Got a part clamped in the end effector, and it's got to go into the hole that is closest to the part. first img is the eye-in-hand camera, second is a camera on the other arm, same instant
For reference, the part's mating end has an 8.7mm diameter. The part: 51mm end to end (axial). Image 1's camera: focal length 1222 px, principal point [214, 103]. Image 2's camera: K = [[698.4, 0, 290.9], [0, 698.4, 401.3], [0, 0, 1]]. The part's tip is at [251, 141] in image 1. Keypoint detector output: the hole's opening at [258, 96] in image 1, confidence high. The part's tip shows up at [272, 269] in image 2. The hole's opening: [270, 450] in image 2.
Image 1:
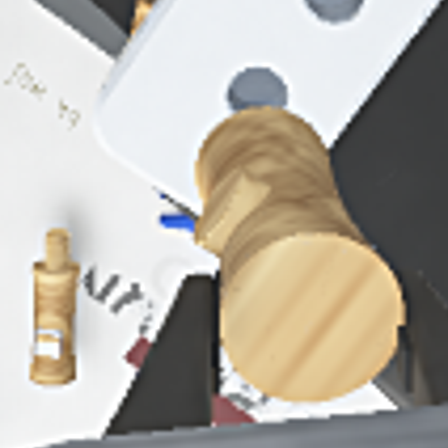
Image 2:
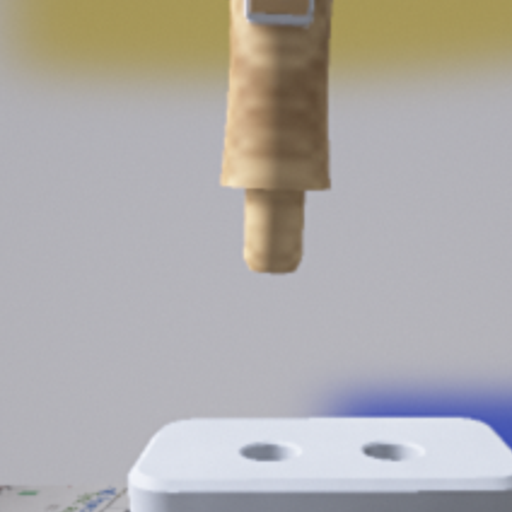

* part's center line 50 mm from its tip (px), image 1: [310, 315]
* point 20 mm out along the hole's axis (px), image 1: [259, 136]
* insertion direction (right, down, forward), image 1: [0.03, -0.27, 0.96]
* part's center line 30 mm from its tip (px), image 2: [280, 47]
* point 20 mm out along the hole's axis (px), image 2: [267, 324]
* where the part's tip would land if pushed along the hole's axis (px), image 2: [275, 446]
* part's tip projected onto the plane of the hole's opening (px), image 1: [251, 84]
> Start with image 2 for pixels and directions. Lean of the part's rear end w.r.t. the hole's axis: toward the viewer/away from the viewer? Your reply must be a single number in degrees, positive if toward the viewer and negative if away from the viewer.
+4.8
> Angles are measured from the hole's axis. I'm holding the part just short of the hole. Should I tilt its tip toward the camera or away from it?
Toward the camera.
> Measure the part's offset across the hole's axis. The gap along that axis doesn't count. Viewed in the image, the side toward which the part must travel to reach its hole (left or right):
Left
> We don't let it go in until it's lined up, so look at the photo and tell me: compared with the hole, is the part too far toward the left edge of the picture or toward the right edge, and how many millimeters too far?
Toward the right edge, 1 mm
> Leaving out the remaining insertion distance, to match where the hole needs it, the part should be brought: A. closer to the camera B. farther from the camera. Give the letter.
A
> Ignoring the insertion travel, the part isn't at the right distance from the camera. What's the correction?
Bring it closer to the camera.
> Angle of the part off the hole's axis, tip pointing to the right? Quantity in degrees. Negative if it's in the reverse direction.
-2.9
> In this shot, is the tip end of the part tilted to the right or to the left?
It's tilted to the left.
